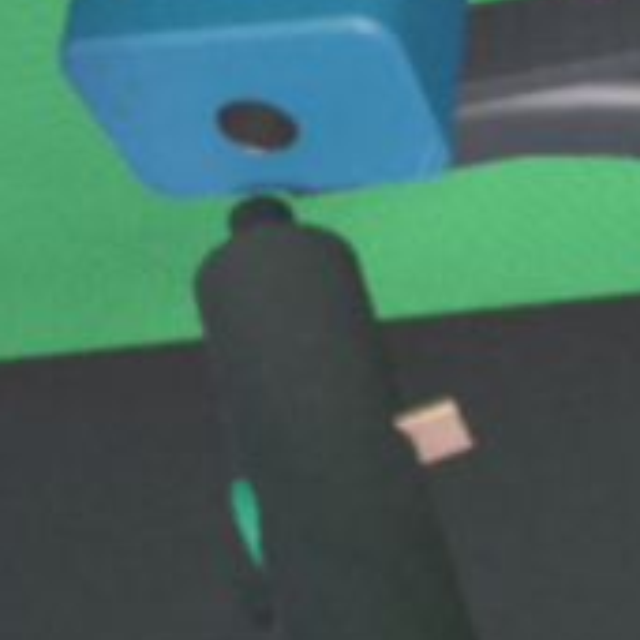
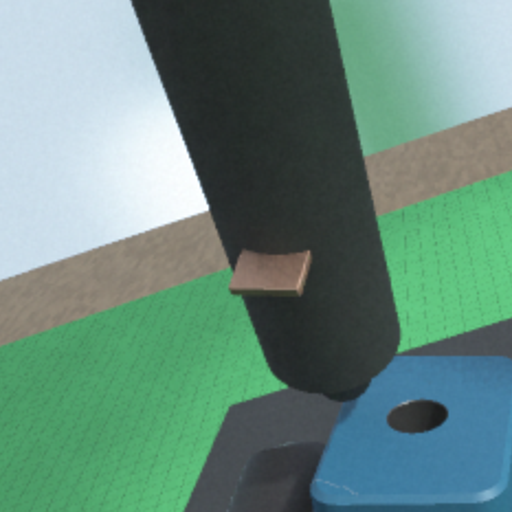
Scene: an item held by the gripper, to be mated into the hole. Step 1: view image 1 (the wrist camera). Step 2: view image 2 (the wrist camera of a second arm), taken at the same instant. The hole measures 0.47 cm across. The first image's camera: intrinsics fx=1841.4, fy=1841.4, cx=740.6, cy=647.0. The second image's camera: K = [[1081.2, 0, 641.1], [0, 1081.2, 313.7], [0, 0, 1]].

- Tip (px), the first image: (259, 216)
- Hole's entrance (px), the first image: (257, 126)
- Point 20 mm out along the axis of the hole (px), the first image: (211, 415)
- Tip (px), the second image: (345, 382)
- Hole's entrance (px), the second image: (417, 415)
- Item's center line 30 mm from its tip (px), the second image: (256, 77)
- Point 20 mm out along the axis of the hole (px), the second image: (392, 182)
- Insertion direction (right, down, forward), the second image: [-0.01, 0.88, 0.48]
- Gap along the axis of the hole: 2.1 mm
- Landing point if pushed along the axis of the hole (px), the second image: (348, 403)
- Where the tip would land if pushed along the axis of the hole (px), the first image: (263, 189)

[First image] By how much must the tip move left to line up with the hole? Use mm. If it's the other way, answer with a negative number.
1.0

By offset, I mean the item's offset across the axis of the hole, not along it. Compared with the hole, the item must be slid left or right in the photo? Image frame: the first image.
Left

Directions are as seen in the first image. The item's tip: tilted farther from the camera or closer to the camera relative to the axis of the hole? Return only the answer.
Farther

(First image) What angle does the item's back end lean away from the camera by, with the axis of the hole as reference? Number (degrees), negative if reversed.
-10

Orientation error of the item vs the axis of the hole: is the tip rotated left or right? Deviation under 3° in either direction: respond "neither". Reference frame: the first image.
Left

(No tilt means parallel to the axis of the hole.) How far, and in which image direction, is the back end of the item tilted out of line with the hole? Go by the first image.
18° to the right

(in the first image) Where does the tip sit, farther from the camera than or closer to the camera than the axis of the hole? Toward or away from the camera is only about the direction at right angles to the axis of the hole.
Farther

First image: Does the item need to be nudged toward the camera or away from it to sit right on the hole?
Toward it
